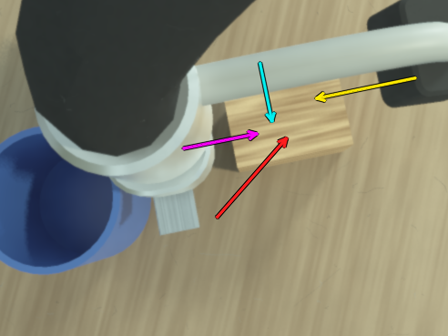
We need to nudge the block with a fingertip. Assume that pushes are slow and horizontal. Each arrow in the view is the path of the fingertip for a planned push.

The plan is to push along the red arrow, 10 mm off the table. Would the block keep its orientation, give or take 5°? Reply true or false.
false
